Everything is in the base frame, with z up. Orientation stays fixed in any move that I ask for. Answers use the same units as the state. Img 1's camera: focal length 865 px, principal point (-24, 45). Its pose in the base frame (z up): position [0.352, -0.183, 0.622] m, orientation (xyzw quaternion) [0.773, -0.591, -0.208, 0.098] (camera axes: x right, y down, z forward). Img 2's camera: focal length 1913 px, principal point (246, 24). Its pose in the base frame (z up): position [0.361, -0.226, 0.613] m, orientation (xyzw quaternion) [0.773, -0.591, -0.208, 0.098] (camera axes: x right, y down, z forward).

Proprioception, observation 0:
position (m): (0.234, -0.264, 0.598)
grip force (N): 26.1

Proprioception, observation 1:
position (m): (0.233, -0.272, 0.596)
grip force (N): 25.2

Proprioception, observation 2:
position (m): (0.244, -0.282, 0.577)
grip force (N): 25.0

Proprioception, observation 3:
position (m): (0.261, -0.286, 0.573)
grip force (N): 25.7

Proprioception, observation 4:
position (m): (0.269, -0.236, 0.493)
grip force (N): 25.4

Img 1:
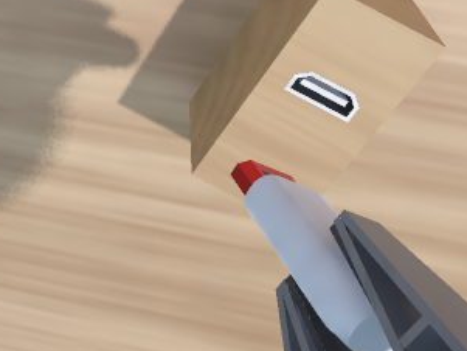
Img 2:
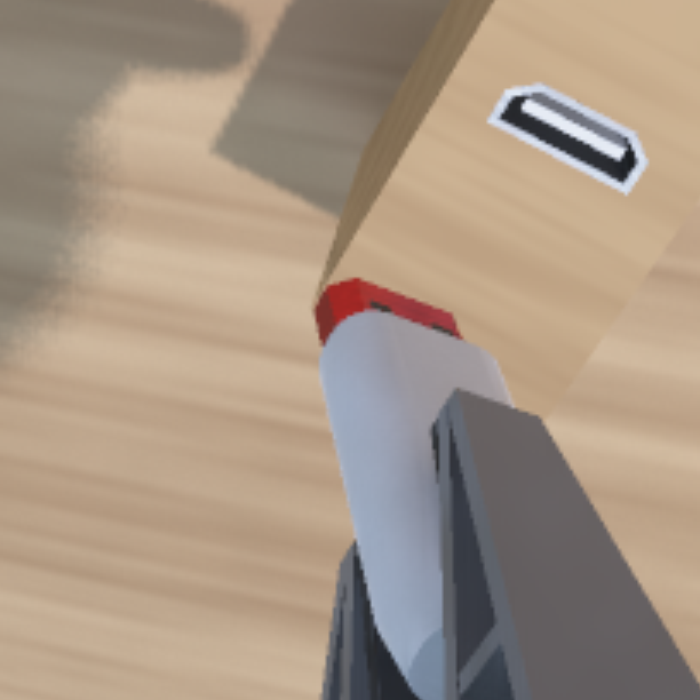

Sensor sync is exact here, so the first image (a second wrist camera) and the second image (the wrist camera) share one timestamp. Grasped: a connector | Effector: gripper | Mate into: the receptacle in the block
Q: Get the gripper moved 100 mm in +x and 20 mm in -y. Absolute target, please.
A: (0.369, -0.256, 0.493)
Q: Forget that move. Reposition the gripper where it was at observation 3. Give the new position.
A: (0.261, -0.286, 0.573)
